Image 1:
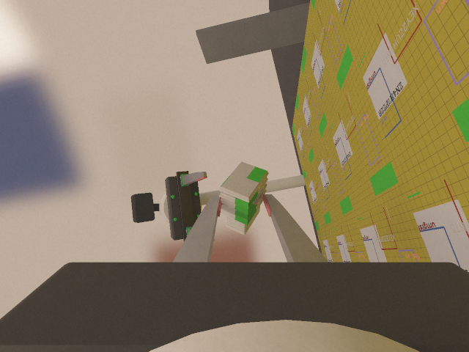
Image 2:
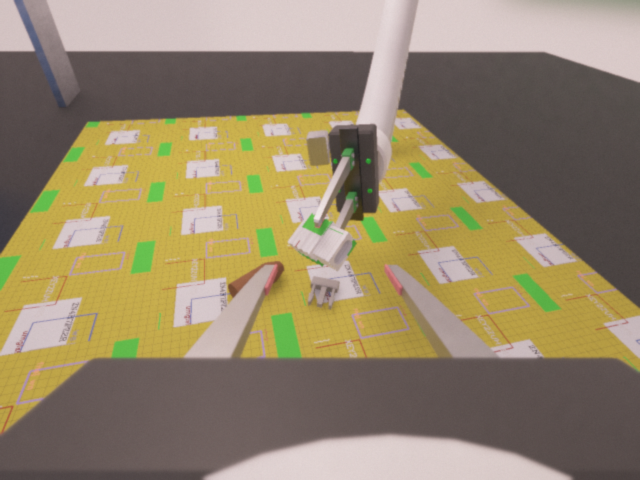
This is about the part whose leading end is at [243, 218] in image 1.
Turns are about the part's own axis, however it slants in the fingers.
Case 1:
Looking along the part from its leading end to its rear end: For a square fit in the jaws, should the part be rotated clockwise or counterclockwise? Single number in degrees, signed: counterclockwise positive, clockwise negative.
-29
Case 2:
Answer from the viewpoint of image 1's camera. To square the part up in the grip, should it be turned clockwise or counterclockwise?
counterclockwise
